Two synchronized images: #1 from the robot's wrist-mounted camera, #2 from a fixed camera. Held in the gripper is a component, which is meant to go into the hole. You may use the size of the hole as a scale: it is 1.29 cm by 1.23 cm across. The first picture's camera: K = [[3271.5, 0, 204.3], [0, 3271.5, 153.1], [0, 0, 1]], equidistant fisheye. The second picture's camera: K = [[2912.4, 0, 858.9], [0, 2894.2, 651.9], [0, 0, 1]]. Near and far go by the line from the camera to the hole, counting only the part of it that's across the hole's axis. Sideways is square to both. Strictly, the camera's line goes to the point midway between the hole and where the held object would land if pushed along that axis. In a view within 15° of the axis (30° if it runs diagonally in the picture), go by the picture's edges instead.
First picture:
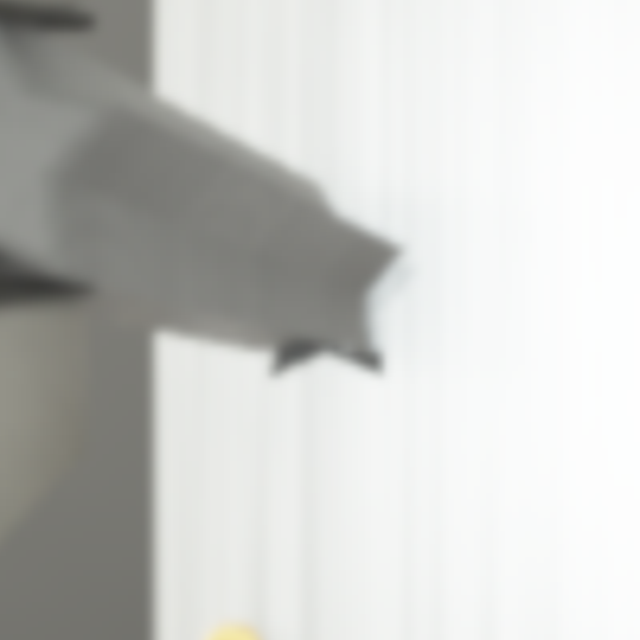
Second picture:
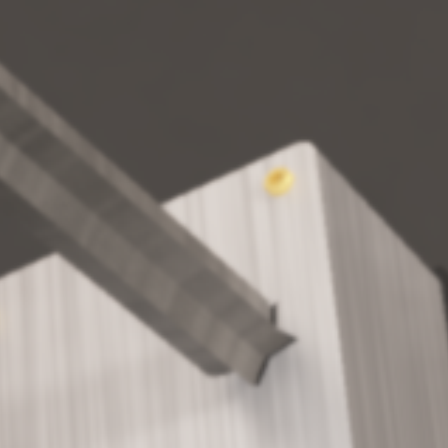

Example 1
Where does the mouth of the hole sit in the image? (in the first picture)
(326, 298)
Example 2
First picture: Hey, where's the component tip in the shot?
(318, 278)
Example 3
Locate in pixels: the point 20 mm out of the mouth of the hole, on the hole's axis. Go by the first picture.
(271, 297)
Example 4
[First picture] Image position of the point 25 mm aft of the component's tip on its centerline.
(250, 253)
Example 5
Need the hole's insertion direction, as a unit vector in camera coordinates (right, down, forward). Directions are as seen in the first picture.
[0.21, 0.05, 0.98]
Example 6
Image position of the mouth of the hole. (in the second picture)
(253, 345)
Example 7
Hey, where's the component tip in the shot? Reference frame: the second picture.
(250, 347)
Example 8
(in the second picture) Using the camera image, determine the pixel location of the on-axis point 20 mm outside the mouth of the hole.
(162, 260)
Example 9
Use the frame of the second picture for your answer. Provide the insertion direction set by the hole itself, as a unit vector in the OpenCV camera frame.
[0.38, 0.43, 0.82]
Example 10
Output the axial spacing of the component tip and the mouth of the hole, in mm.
1
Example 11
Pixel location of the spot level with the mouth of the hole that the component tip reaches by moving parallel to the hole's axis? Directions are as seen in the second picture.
(256, 353)
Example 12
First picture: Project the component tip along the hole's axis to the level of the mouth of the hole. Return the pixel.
(322, 278)
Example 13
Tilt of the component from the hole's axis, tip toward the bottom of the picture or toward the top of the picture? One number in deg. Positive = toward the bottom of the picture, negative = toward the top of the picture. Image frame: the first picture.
+3
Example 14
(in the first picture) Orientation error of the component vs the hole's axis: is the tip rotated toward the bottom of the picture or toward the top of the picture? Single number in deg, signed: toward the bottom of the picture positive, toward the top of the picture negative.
+3
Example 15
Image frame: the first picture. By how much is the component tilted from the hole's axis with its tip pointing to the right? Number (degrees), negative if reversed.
-1
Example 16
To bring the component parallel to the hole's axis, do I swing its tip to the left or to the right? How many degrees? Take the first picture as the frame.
1 degree right
